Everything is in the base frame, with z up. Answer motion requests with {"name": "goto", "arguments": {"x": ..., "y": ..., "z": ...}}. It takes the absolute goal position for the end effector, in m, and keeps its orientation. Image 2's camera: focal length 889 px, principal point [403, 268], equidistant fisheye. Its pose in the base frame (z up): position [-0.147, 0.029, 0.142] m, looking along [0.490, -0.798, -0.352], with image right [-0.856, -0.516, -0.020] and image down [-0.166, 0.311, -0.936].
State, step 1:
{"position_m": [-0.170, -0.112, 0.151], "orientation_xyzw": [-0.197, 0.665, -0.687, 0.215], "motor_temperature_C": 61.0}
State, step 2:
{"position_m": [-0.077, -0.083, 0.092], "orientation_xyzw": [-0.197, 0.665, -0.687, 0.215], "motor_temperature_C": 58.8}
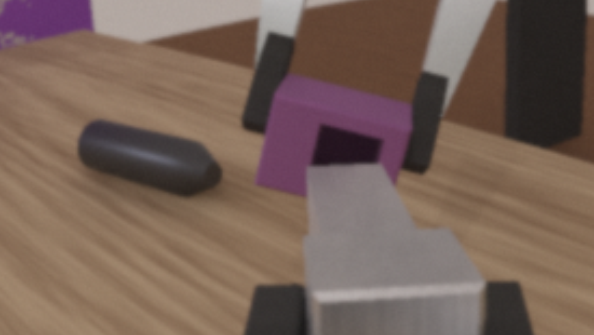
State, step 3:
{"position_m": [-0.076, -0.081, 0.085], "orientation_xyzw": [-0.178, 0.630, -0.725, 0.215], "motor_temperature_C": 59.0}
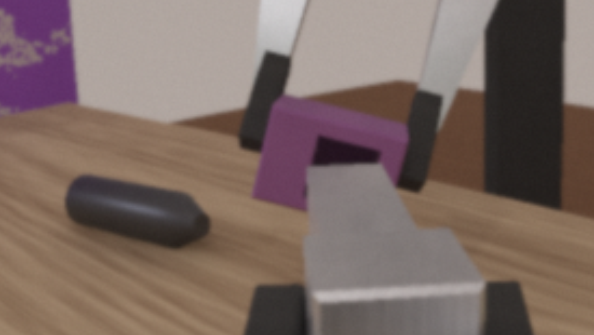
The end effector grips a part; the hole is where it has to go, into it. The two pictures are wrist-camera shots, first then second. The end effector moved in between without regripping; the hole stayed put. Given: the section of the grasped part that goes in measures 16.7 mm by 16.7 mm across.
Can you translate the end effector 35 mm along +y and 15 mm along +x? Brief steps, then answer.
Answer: Now at [-0.076, -0.081, 0.085]
Move by [0.015, 0.035, 0.000]
x: -0.076 + 0.015 = -0.061
y: -0.081 + 0.035 = -0.046
z: 0.085 + 0.000 = 0.085
=> {"name": "goto", "arguments": {"x": -0.061, "y": -0.046, "z": 0.085}}
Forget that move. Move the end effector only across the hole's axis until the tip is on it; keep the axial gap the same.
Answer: {"name": "goto", "arguments": {"x": -0.074, "y": -0.080, "z": 0.085}}
